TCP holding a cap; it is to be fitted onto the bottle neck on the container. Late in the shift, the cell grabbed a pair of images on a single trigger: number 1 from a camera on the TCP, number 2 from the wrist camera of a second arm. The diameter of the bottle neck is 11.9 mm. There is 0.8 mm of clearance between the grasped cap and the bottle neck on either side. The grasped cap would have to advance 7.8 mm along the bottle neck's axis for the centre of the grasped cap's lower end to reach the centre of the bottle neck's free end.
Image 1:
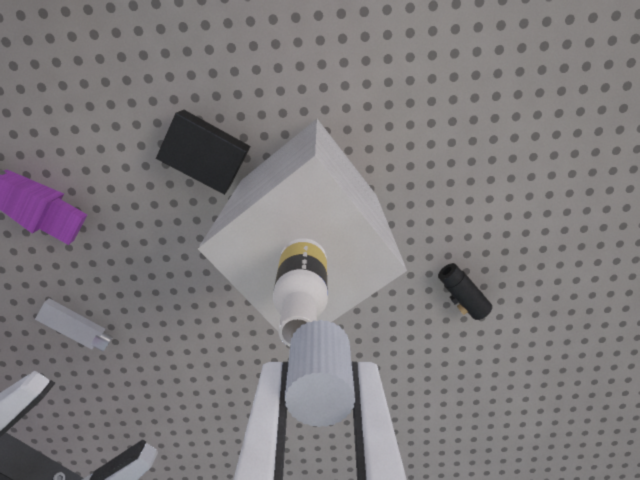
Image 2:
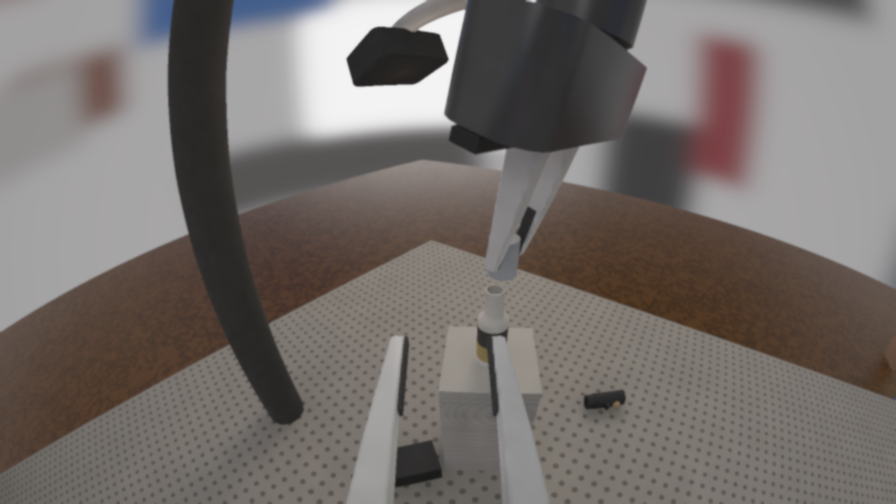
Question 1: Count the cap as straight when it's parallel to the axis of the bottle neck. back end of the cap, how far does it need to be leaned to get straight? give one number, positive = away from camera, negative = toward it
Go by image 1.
-2°
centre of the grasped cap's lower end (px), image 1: (319, 345)
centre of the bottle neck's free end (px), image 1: (297, 332)
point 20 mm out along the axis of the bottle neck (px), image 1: (294, 374)
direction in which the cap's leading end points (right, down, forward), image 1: [0.00, -0.40, 0.92]
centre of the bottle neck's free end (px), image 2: (495, 289)
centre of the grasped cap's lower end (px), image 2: (501, 272)
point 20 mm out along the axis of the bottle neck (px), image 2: (496, 259)
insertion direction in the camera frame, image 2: [0.03, 0.89, 0.45]
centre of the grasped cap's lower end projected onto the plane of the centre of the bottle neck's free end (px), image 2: (501, 284)
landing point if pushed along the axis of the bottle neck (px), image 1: (319, 330)
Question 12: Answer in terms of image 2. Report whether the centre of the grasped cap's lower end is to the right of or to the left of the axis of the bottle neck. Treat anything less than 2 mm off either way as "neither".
right
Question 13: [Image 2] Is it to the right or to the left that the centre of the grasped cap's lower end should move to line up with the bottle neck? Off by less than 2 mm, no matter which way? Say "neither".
left
